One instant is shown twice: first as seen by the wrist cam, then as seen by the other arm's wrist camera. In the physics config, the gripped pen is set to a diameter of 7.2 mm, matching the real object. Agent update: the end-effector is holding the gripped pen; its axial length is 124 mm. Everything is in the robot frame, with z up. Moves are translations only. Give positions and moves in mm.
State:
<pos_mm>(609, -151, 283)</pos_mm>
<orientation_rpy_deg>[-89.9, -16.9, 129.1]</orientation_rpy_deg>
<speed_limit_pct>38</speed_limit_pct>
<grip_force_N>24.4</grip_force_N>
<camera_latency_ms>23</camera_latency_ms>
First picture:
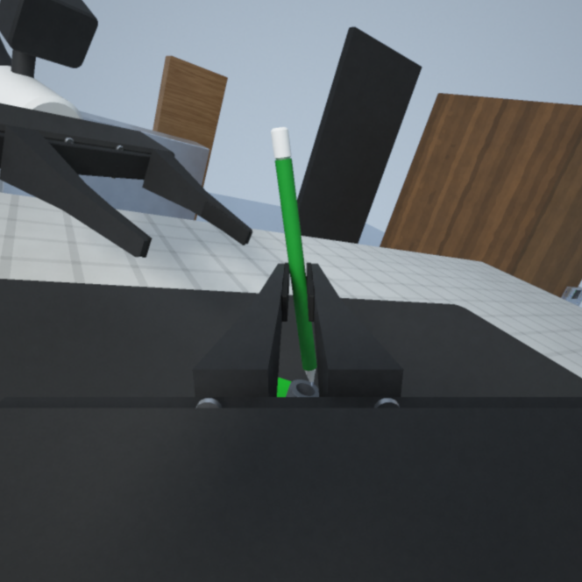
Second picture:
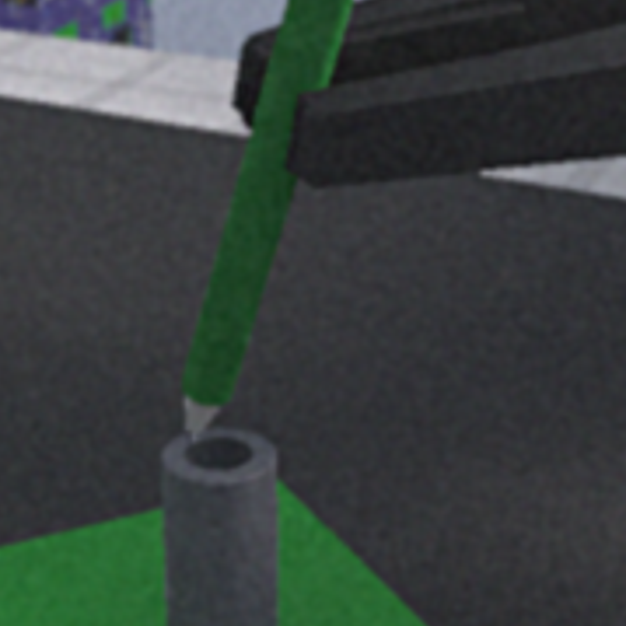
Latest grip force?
24.4 N
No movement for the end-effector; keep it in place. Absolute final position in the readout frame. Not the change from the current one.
(609, -151, 283)
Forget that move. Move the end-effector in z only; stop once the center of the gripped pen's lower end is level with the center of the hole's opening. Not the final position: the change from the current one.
(0, 0, -1)
